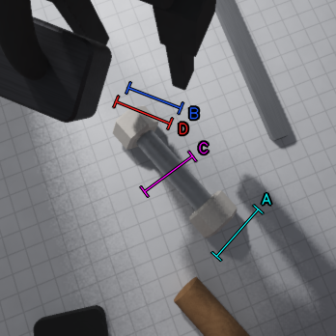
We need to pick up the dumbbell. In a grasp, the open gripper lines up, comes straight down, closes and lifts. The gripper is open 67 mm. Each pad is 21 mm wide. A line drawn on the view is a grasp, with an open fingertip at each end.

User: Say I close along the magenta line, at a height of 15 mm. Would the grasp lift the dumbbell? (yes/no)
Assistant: yes
